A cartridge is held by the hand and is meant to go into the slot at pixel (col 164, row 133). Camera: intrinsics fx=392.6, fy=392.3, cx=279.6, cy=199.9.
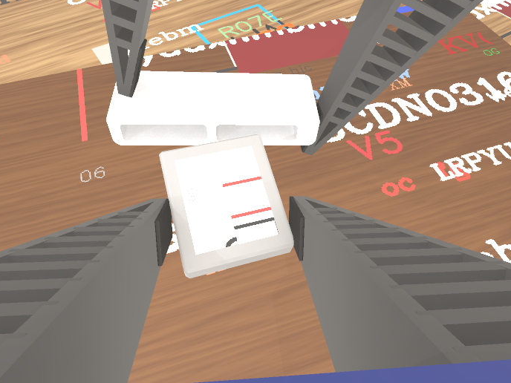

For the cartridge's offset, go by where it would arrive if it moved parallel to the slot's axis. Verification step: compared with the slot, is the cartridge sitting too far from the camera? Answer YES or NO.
NO
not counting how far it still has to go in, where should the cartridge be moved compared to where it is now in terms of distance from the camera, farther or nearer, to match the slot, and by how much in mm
farther, 26.9 mm
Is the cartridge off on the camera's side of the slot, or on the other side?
the camera's side
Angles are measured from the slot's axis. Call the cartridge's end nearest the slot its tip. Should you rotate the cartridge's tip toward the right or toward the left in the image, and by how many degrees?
Toward the right, 15°
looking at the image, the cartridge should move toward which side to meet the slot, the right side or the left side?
the left side
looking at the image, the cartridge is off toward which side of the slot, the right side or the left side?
the right side
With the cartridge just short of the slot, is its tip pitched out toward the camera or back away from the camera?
Out toward the camera
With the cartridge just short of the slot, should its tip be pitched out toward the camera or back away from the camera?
Back away from the camera
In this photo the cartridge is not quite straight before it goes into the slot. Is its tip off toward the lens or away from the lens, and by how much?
Toward the lens, 13°
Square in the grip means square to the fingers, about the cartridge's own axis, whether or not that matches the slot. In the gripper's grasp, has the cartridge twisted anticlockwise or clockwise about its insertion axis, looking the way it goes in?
Clockwise
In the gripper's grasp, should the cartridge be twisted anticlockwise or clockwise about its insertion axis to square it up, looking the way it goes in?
Anticlockwise
